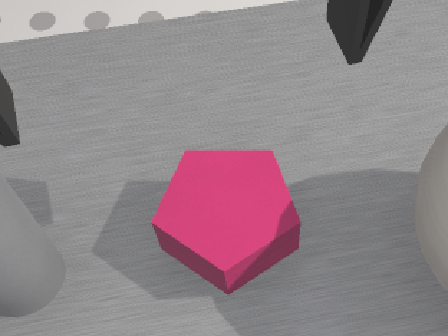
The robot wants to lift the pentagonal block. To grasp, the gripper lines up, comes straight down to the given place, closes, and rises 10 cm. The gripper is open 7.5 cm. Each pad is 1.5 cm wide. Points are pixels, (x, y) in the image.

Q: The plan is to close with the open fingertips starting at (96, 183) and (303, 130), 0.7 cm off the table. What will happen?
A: A finger catches its edge, and pushes it aside.
